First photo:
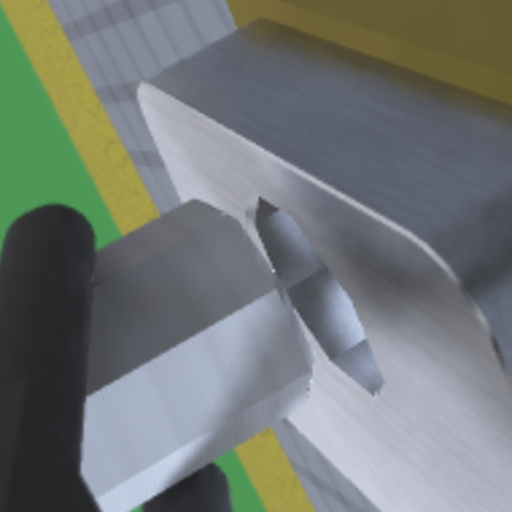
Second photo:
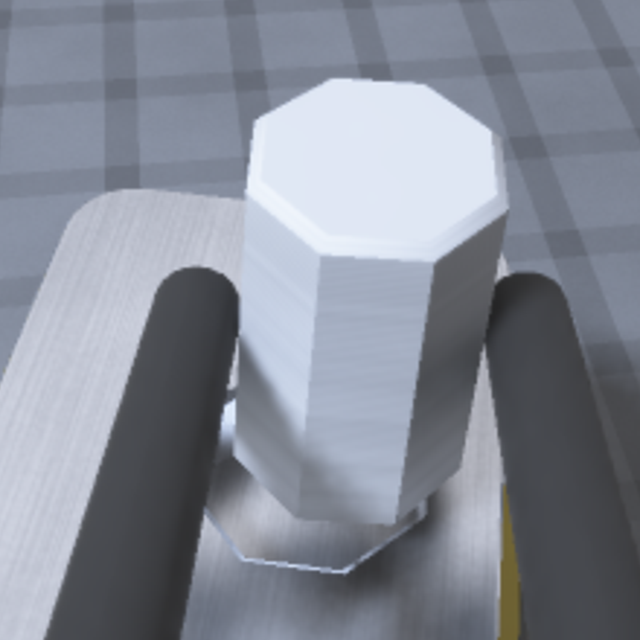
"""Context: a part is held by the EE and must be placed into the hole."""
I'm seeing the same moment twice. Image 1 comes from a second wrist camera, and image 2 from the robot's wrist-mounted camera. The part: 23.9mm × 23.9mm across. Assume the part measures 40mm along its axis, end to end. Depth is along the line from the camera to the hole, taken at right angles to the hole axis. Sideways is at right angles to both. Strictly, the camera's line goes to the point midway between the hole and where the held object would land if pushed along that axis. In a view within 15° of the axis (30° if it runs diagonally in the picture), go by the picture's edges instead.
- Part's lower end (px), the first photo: (258, 294)
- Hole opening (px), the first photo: (309, 297)
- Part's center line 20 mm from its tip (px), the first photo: (103, 382)
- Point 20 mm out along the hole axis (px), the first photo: (161, 389)
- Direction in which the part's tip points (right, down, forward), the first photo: [0.87, -0.42, 0.26]
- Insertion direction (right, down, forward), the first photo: [0.85, -0.45, 0.25]
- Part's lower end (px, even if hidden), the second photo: (347, 429)
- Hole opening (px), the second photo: (311, 458)
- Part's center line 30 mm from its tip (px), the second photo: (370, 230)
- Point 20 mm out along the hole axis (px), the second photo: (316, 334)
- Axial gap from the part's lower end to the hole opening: 5.4 mm
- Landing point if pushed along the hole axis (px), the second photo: (345, 461)
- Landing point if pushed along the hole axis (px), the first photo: (297, 270)
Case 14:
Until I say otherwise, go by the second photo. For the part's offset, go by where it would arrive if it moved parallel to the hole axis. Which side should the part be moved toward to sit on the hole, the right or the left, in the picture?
left
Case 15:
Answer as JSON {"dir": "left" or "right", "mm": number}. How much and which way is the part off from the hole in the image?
{"dir": "right", "mm": 3.8}
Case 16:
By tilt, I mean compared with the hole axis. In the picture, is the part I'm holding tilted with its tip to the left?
Yes
